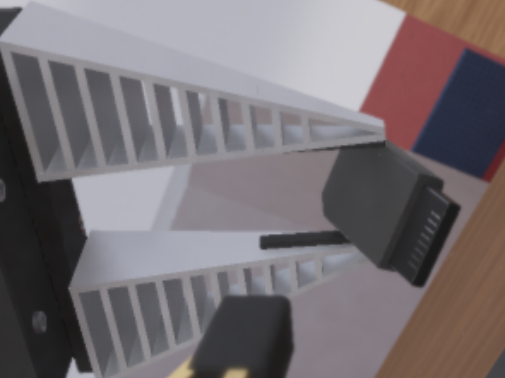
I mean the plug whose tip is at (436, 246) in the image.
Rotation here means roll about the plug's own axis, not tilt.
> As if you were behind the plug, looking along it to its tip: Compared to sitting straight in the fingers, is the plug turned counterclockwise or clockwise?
counterclockwise
